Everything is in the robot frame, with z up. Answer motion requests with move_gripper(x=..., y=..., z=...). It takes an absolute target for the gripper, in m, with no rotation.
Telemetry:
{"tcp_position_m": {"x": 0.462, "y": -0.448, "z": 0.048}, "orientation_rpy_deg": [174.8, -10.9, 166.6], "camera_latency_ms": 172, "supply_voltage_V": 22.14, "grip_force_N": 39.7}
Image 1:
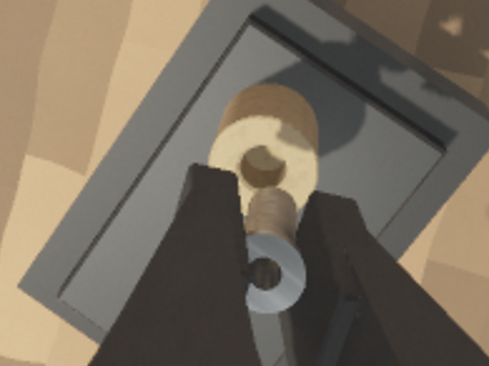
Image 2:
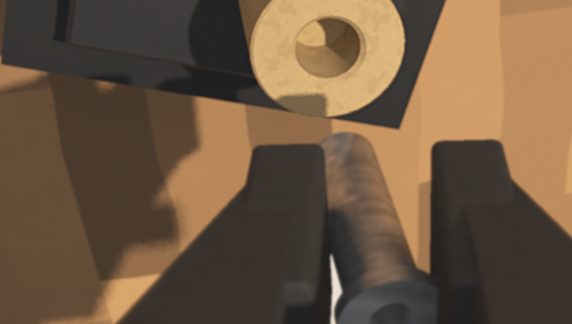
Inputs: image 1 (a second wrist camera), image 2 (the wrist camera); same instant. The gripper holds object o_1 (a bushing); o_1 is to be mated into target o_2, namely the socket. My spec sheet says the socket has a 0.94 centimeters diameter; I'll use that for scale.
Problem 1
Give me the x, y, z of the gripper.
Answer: {"x": 0.462, "y": -0.448, "z": 0.048}
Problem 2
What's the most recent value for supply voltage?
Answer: 22.14 V
